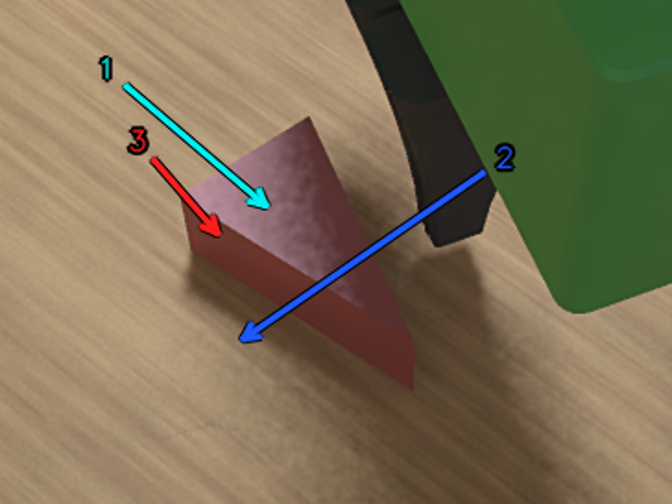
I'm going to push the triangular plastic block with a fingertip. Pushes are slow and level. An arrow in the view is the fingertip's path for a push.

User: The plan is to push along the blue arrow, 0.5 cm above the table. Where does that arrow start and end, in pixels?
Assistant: From [482, 173] to [243, 338]

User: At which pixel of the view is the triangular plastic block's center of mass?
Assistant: [301, 242]

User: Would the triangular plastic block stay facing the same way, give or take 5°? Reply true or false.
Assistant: false
